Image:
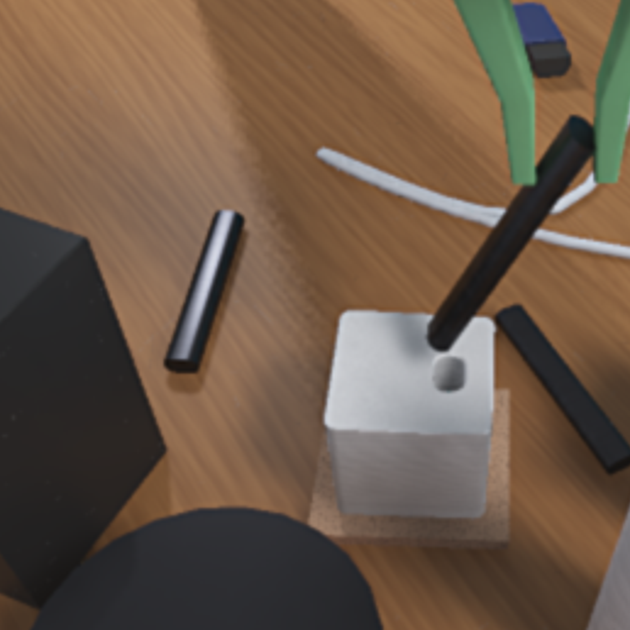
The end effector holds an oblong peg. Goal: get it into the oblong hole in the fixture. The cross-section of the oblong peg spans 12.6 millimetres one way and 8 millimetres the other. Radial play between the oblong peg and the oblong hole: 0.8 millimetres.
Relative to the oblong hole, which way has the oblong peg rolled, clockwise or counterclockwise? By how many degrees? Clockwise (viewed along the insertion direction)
0°

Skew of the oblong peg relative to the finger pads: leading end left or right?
left

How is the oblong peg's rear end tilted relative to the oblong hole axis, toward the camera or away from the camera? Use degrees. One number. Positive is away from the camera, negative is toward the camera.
+1

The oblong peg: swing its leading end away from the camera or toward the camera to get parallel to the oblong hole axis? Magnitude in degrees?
away, 1°

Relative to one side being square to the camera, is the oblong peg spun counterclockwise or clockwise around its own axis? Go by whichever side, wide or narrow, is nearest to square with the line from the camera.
counterclockwise

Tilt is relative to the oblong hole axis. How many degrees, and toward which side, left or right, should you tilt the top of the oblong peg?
25 degrees, left

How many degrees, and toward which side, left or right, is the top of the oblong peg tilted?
25 degrees, right

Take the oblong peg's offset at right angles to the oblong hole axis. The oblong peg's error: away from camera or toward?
Away from the camera.

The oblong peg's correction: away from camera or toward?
Toward the camera.

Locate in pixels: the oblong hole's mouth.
[449, 372]

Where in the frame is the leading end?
[439, 336]

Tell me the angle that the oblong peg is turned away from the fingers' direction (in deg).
31°

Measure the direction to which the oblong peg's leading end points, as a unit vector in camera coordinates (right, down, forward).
[-0.50, 0.57, 0.66]

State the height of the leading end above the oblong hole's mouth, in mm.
10.0 mm

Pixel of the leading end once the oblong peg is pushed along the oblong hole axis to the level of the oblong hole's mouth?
[439, 358]

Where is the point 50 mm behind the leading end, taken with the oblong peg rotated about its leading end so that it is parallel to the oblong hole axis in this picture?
[441, 202]
